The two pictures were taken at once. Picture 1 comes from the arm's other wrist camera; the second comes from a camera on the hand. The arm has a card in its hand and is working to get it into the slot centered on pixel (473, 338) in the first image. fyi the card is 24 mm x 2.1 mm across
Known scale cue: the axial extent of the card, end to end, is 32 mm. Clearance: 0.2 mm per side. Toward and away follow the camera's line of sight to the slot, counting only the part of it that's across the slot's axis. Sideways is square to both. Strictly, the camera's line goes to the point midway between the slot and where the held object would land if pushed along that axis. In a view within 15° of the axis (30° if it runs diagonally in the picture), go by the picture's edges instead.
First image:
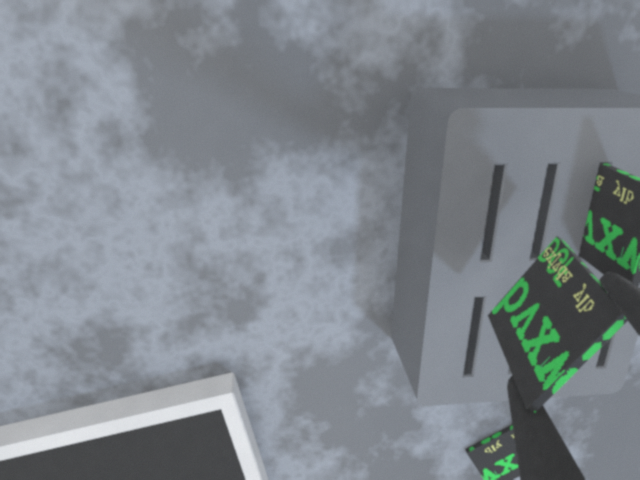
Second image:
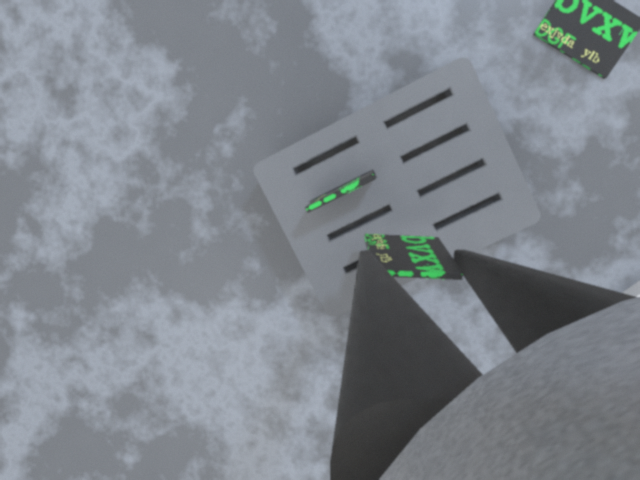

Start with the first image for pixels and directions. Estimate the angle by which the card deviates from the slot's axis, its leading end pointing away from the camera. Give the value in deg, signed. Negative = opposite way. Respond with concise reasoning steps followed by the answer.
If it were straight, the card would be seen about 39° from end-on
It's seen about 32° from end-on
Its rear end leans 39 - 32 = 7° towards the camera, so its leading end points away from the camera
Answer: +7
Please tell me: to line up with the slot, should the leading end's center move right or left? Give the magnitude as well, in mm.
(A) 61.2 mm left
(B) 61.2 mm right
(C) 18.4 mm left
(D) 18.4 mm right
C
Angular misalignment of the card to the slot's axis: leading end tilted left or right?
Right
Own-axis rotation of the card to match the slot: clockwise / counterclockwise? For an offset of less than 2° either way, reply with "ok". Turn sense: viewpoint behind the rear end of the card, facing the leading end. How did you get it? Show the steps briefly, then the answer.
Across its leading end, its midline runs from (490, 317) to (560, 237)
Matched to the slot, that would run from (515, 324) to (533, 230)
So it's rolled about 30° clockwise
Answer: Counterclockwise
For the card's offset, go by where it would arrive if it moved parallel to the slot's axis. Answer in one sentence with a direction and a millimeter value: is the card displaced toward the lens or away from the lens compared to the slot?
It is displaced 15.9 mm toward the lens.
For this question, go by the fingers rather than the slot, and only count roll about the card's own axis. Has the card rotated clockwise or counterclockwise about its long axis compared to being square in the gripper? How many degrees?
Clockwise, 3°
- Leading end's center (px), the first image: (524, 278)
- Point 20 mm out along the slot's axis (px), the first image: (506, 387)
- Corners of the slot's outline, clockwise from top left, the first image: (475, 298), (484, 297), (472, 375), (463, 376)
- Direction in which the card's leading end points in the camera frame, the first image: [0.06, -0.39, 0.92]
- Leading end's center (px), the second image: (401, 238)
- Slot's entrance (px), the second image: (467, 212)
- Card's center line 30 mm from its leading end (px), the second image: (417, 272)
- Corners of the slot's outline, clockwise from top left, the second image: (433, 224), (498, 193), (501, 199), (436, 230)
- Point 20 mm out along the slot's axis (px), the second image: (479, 218)
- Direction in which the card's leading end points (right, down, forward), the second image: [-0.01, -0.31, 0.95]
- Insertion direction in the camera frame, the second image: [0.07, -0.15, 0.99]
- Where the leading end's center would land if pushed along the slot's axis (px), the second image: (398, 232)
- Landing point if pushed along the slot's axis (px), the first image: (501, 255)
